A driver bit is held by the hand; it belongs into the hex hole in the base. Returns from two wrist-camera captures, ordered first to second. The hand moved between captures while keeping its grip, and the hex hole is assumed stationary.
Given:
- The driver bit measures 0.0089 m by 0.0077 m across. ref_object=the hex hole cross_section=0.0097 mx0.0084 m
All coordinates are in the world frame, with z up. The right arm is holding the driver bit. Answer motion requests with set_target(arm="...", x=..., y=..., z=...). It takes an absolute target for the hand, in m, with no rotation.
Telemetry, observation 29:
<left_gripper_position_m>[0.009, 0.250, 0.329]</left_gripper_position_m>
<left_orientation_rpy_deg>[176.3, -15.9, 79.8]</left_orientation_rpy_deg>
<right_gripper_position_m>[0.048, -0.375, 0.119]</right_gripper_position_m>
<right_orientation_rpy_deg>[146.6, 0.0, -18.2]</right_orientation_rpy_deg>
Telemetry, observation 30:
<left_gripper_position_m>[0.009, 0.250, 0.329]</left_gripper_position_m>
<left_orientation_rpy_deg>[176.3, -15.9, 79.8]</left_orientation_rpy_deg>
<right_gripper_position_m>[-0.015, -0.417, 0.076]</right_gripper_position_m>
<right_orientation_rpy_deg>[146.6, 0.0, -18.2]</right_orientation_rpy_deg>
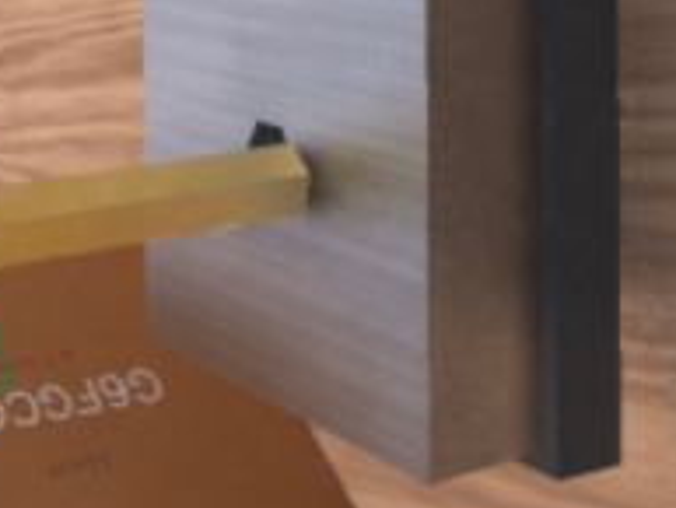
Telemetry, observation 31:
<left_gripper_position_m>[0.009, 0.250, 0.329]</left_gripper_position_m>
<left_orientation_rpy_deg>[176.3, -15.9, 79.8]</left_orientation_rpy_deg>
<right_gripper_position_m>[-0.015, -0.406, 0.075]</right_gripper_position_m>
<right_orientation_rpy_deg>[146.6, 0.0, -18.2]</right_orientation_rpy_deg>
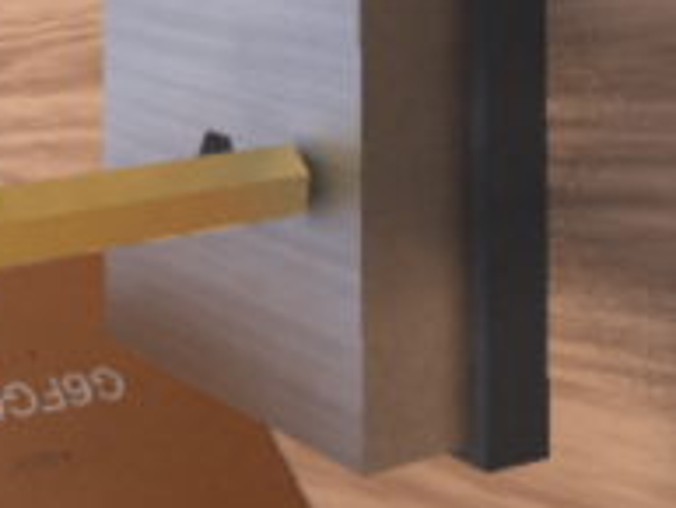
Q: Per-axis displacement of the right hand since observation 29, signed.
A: [-0.063, -0.031, -0.044]
